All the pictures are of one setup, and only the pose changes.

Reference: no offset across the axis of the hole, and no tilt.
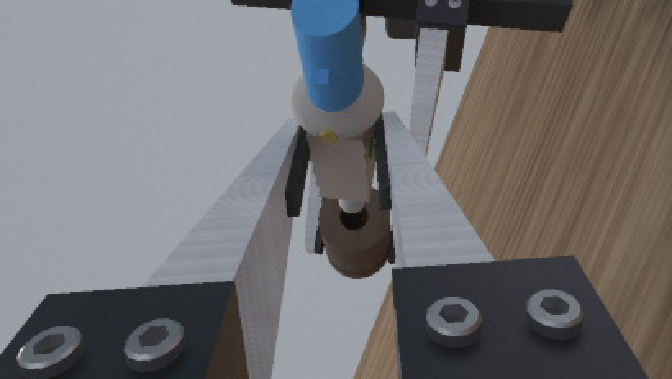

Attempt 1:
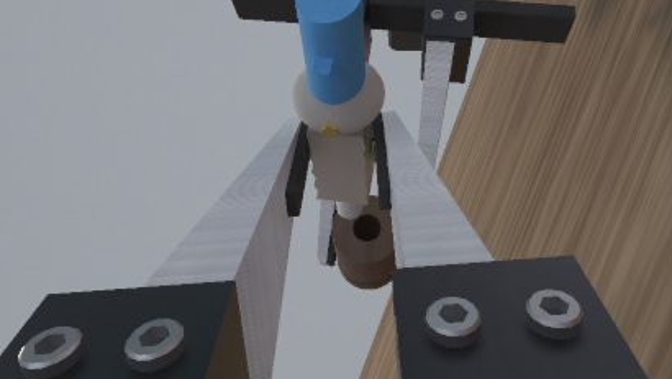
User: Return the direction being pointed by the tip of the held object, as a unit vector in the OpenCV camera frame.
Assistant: [0.01, 0.66, 0.75]

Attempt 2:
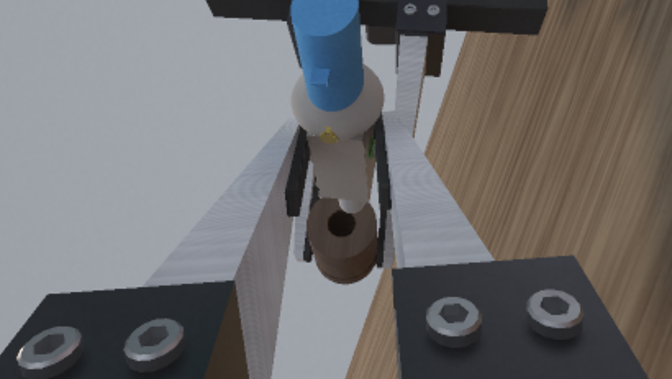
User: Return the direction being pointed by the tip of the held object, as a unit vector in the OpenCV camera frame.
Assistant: [0.02, 0.62, 0.78]

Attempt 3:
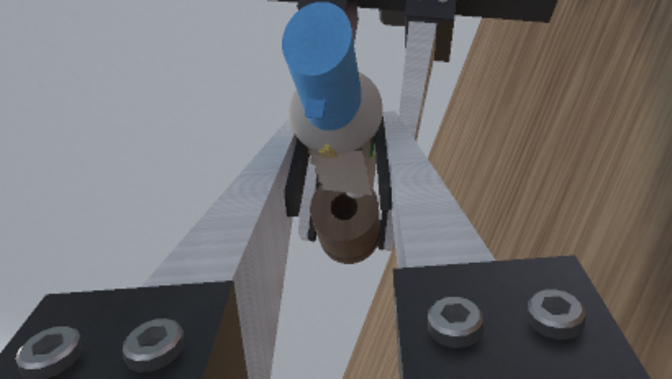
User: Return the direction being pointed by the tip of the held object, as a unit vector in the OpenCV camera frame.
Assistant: [0.05, 0.50, 0.86]

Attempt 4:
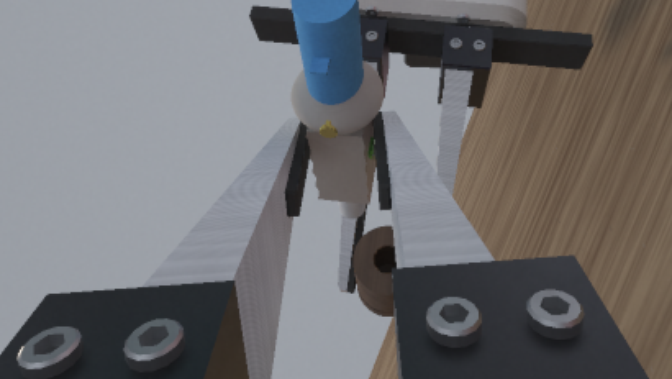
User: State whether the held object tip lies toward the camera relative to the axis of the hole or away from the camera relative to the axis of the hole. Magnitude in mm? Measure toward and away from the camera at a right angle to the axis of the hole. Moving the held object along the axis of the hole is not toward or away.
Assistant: Away, 6 mm
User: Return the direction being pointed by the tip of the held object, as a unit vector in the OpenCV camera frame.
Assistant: [0.03, 0.66, 0.75]

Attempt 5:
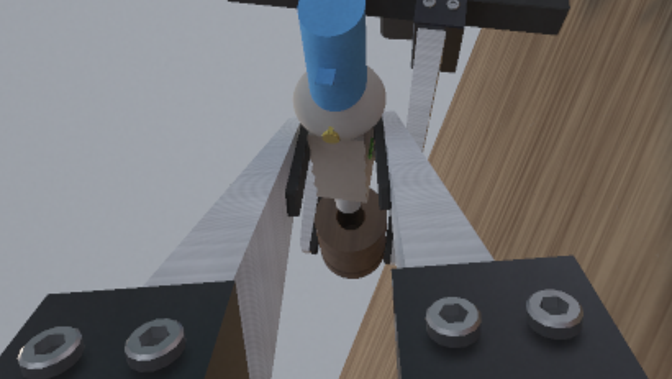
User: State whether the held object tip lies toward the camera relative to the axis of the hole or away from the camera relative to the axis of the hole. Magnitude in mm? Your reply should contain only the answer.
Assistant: 0 mm
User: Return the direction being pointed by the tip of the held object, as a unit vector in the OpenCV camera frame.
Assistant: [-0.01, 0.62, 0.78]

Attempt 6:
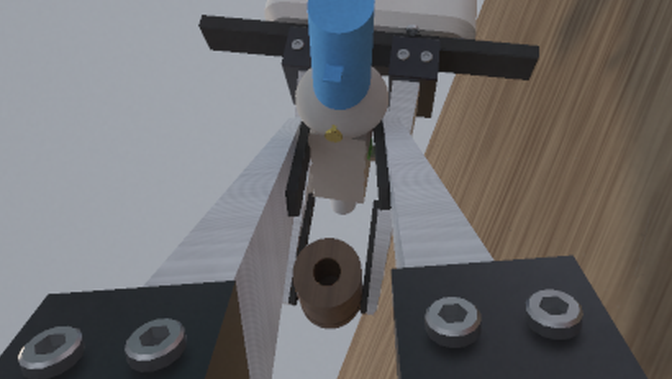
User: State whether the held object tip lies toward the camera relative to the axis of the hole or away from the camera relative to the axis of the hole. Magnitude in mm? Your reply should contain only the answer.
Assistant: Away, 8 mm
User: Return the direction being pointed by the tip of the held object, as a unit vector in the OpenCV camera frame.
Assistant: [-0.05, 0.63, 0.77]
